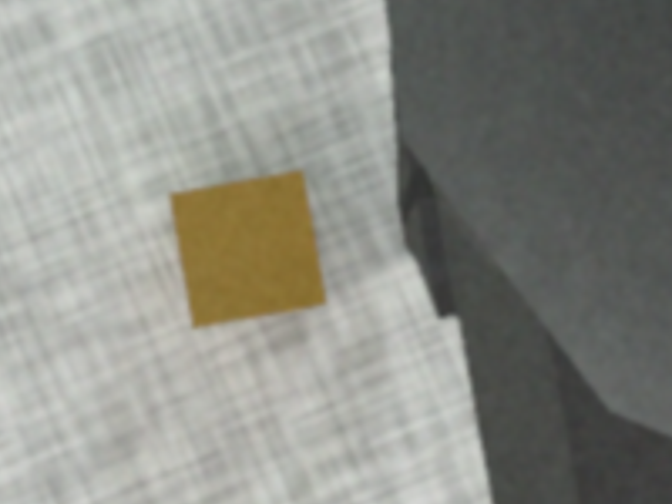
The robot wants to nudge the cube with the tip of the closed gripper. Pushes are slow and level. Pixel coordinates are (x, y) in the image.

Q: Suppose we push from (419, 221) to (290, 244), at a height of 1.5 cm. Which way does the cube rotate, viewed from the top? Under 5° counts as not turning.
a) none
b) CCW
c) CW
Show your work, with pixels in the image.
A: In the image, it goes mostly left.
The center of mass is at (245, 252).
The push's line passes through the center of mass.
Pushing left, through the center of mass, slides it with almost no turn.
Answer: a
